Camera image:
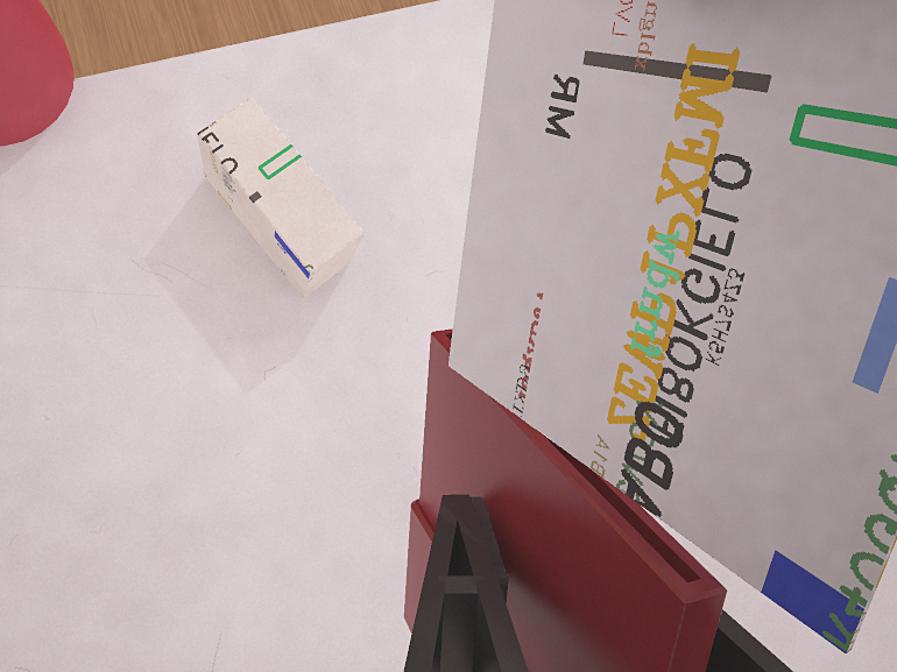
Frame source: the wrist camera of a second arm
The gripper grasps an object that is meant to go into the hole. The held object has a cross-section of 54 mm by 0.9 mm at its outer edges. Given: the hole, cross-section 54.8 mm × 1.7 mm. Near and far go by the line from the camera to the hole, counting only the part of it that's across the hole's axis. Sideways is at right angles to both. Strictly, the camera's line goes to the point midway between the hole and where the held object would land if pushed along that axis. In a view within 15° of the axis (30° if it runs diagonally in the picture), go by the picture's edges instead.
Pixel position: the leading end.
(597, 472)

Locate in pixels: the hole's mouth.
(540, 425)

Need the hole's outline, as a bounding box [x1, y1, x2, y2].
[446, 334, 696, 578]

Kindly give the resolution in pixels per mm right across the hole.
7.9

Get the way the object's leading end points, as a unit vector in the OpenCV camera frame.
[-0.06, 0.94, 0.35]

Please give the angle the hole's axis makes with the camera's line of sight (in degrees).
57°

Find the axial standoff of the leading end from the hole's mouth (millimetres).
2.2 mm

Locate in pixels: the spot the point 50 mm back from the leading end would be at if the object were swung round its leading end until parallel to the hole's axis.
(677, 16)

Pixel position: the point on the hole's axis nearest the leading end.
(542, 411)

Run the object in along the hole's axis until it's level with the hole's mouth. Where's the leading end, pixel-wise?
(594, 488)

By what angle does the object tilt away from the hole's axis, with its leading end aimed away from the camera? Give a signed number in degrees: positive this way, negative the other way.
-2

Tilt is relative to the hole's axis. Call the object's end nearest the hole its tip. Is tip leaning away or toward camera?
toward

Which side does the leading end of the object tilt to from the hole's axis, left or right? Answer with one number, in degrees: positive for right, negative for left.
-2

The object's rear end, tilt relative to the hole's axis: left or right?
right

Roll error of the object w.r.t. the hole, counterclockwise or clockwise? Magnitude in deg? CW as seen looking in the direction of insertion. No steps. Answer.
counterclockwise, 13°

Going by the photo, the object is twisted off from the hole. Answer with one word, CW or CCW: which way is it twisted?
CCW

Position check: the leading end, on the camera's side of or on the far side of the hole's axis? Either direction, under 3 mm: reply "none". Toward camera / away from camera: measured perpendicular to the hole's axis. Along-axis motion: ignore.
camera's side

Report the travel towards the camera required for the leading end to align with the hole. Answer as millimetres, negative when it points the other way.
-10.5

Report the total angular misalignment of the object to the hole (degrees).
3°
